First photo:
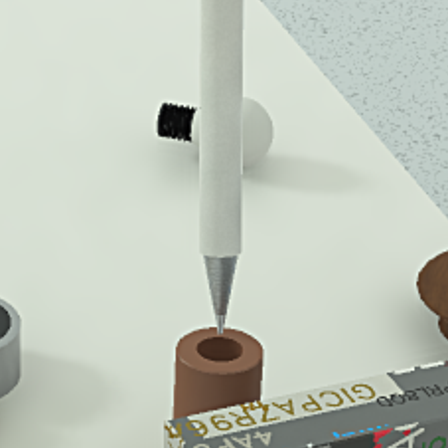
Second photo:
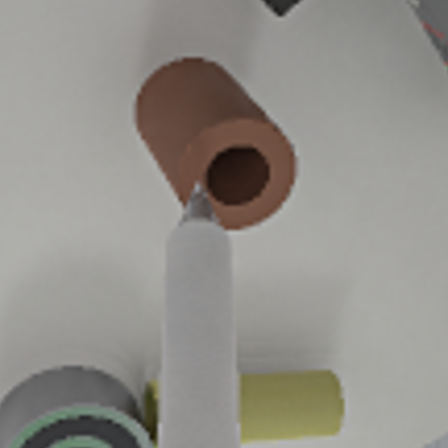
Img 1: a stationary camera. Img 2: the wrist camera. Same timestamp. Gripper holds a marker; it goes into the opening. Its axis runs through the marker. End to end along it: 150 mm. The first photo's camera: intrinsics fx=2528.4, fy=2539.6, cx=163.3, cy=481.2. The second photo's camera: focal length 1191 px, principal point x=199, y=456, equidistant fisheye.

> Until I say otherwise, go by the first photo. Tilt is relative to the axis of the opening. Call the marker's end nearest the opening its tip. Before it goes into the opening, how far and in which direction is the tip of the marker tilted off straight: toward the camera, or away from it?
15° toward the camera
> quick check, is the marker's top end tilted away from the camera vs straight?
yes
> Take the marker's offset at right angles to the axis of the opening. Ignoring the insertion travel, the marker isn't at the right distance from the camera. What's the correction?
Bring it closer to the camera.
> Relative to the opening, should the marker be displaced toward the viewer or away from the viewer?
Toward the viewer
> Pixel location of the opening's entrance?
x=219, y=349
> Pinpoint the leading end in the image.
x=220, y=333
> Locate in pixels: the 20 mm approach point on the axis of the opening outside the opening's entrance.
x=223, y=284
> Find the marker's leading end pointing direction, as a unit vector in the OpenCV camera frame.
[0.00, 0.94, 0.33]
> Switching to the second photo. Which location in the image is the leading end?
x=199, y=185
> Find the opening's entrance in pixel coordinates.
x=237, y=175
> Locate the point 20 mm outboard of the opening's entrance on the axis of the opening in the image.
x=270, y=220
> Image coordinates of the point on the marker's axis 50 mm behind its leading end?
x=199, y=342
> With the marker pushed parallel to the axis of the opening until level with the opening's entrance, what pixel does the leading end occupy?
x=198, y=184
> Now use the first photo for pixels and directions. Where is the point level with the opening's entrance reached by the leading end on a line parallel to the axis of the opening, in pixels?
x=220, y=334
